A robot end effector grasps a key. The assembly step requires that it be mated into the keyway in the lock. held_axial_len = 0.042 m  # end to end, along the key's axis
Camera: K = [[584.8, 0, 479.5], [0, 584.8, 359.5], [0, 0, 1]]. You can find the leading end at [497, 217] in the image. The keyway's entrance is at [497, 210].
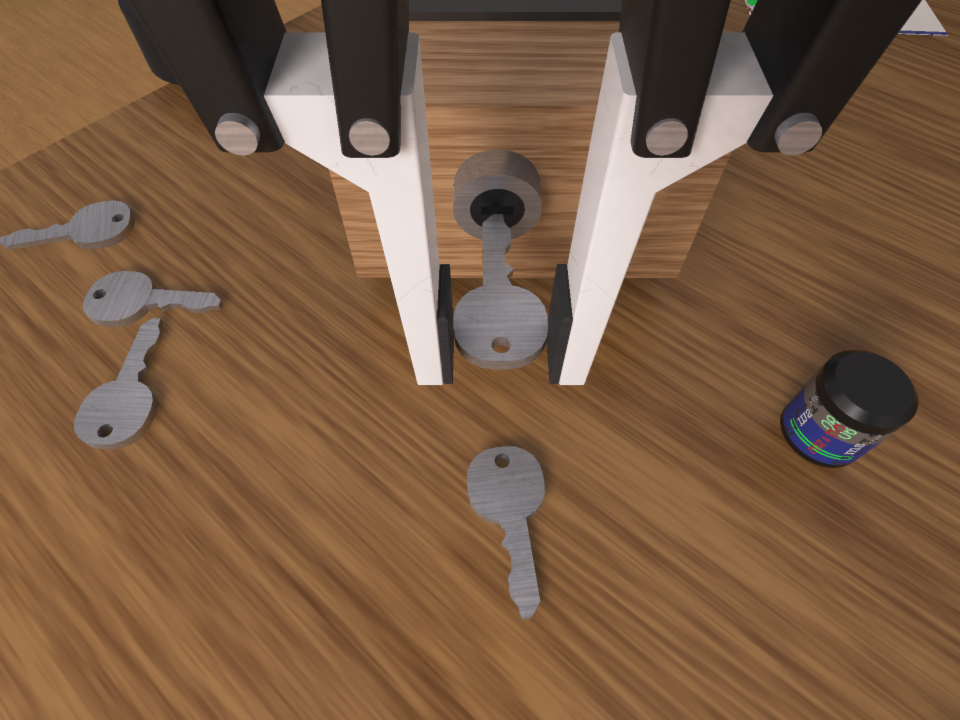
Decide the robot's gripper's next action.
It's lined up and straight, so push it straight in.
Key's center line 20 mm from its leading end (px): [499, 281]
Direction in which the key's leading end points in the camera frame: [0.00, -0.84, 0.54]
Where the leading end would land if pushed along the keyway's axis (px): [497, 210]
